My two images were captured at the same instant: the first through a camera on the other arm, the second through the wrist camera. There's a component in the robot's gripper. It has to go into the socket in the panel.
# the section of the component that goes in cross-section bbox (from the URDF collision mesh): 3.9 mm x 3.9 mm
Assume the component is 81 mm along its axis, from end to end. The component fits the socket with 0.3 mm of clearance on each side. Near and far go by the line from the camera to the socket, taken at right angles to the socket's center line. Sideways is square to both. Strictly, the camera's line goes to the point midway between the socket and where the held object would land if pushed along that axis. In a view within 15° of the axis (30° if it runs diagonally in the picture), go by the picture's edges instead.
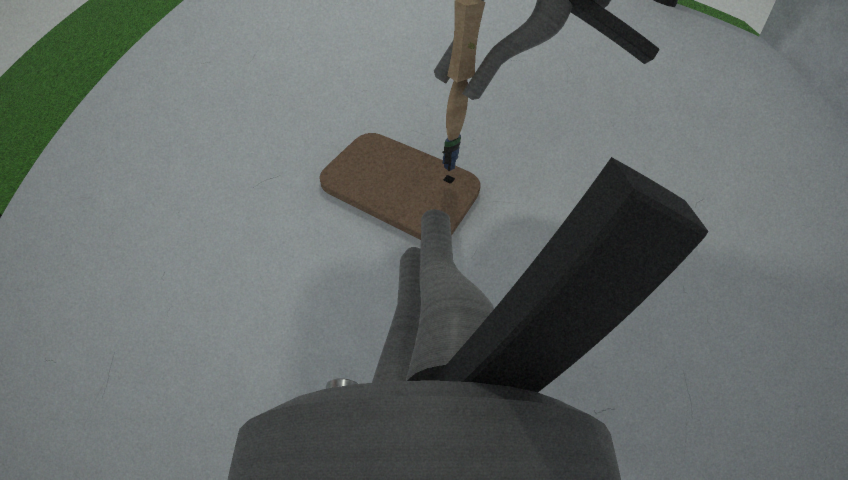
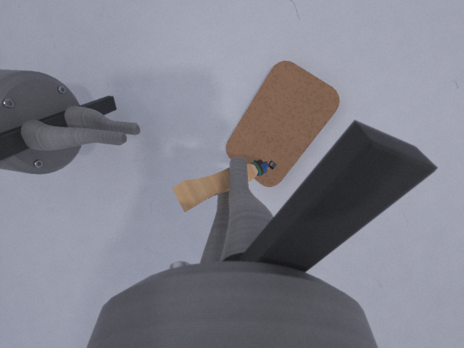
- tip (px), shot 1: (449, 167)
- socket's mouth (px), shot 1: (449, 179)
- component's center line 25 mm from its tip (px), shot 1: (454, 125)
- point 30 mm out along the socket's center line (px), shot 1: (455, 131)
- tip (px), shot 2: (265, 165)
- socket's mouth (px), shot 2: (272, 165)
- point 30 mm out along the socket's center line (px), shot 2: (255, 171)
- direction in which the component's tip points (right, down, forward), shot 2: [0.45, -0.16, 0.88]
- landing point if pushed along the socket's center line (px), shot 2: (270, 163)
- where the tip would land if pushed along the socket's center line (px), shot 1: (447, 181)
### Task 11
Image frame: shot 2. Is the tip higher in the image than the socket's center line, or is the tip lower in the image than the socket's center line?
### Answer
higher
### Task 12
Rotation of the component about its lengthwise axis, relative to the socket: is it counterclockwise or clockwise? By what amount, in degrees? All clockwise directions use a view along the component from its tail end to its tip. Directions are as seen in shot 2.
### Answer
Hard to tell from this view: probably between 53° clockwise and 18° clockwise. A closer look or another angle would help.
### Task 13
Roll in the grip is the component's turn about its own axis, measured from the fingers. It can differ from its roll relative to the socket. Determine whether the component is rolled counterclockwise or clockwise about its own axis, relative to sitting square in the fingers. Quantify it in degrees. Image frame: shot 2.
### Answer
Unclear from this view: somewhere between 50° clockwise and 14° clockwise. I'd look again from closer, or from another side.
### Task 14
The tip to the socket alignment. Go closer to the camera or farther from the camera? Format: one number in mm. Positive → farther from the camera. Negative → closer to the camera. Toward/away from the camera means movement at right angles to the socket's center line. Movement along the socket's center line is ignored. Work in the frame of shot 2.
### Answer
-1
